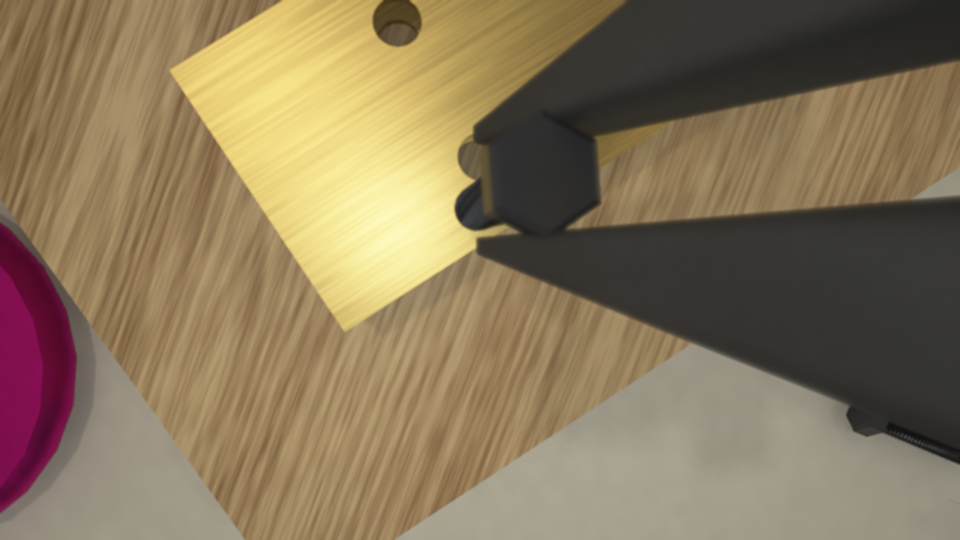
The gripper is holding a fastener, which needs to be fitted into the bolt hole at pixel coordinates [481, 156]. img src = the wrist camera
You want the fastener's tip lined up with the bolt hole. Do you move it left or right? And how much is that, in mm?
2.4 mm right
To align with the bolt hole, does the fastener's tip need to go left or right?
Right
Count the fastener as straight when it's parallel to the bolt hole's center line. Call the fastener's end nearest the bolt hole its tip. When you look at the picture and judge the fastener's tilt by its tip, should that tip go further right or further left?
The tip should go further right.
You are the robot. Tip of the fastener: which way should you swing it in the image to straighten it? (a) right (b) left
a
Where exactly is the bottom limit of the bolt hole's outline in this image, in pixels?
[481, 180]
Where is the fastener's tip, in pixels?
[475, 208]
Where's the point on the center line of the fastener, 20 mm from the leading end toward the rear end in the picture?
[499, 197]
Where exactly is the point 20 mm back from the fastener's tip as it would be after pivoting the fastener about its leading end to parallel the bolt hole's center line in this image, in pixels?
[488, 206]
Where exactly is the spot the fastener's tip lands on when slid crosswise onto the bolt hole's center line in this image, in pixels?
[489, 149]
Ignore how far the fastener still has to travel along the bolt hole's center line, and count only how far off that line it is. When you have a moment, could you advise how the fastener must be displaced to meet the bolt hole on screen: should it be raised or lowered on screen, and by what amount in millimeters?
Raised, 10.2 mm
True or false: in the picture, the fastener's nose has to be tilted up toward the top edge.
True
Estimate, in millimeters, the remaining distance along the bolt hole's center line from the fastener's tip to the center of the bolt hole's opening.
Hard to tell when looking along the axis: probably 10 to 24 mm. A side view would help.
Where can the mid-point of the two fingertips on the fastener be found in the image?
[503, 192]
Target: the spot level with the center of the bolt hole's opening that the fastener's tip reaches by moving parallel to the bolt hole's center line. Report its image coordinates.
[468, 210]
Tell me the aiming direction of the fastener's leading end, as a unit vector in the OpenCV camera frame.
[-0.18, 0.00, 0.98]
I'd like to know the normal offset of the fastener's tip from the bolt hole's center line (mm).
10.5
